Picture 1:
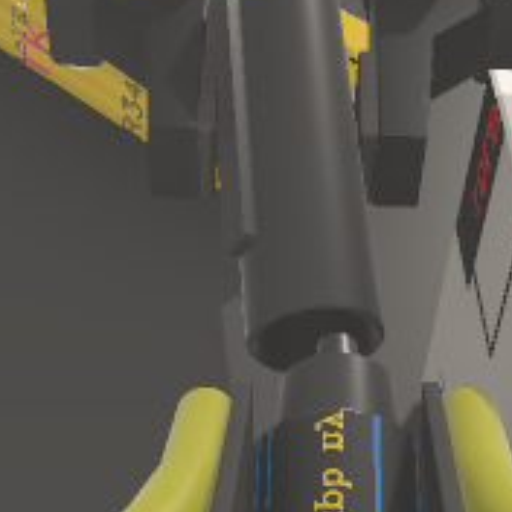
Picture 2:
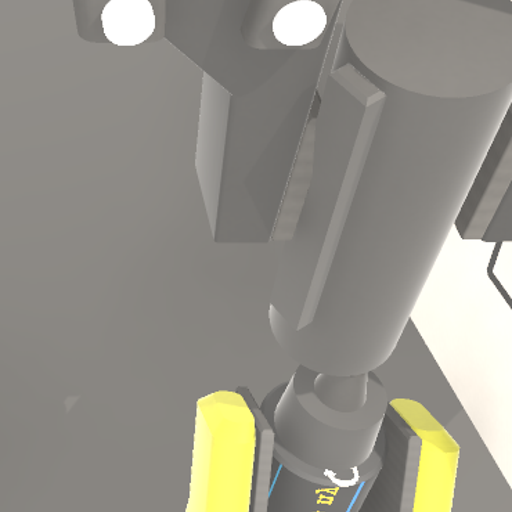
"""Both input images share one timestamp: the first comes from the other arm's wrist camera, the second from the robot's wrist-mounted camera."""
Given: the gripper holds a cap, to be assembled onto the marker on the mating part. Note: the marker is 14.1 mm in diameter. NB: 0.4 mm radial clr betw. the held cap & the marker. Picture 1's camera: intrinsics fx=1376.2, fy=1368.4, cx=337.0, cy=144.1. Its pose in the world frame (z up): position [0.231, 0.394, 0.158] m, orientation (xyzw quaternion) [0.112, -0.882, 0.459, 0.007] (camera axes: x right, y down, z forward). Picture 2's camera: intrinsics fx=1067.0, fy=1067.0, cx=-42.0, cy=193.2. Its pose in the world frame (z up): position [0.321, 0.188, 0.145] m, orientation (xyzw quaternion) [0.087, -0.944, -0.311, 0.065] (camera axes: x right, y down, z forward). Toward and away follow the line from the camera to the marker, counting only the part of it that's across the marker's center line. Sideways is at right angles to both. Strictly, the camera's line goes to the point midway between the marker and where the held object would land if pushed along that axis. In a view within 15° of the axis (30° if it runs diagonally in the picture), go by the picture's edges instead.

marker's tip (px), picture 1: (337, 344)
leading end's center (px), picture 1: (315, 342)
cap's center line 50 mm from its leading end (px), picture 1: (284, 34)
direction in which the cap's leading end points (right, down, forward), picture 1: [0.10, 0.79, -0.60]
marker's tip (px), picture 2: (351, 364)
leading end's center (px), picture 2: (332, 321)
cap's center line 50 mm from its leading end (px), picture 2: (424, 67)
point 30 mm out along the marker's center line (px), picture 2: (420, 208)
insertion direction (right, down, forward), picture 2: [-0.01, 0.71, 0.70]
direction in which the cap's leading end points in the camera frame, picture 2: [0.10, 0.59, 0.80]
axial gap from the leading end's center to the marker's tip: 4 mm
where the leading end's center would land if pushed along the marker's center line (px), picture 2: (325, 338)
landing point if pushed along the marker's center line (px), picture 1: (315, 367)

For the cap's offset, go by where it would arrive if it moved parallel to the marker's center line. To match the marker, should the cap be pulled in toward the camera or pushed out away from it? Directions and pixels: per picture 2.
Pulled in

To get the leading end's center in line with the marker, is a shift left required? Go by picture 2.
no

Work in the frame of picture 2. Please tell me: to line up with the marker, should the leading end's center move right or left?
right

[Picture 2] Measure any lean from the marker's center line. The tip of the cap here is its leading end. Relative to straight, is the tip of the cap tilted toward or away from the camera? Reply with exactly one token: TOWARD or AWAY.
AWAY

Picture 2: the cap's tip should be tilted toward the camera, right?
yes

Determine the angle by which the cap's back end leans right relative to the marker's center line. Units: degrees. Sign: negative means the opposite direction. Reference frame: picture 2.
-1

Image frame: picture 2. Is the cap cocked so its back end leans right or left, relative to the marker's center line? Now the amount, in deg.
left, 1 degree

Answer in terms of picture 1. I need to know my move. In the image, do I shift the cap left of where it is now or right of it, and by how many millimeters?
Right of it, 3 mm

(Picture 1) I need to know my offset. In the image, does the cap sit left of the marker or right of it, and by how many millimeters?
Left of it, 3 mm
